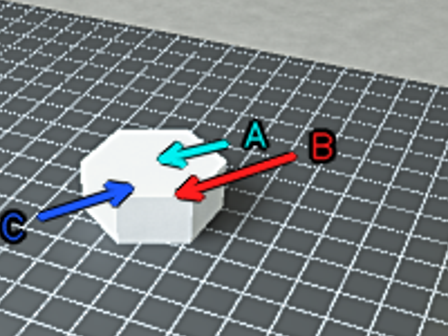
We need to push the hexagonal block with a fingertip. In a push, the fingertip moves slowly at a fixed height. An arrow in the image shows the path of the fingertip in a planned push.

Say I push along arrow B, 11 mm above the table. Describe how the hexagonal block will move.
It slides, and turns clockwise by about 35° (seen from above).
